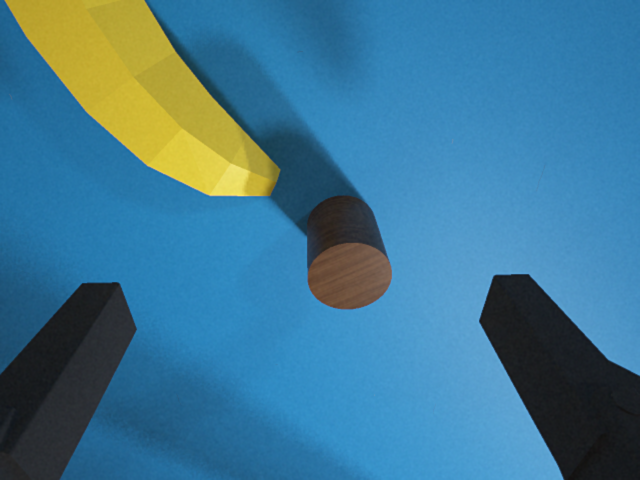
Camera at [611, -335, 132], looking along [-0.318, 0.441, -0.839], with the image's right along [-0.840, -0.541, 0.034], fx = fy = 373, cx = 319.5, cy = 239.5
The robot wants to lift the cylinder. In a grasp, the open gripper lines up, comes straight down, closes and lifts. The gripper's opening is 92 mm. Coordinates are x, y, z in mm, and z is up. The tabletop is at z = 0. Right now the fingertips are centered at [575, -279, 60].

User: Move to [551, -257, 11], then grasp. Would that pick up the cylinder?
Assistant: No
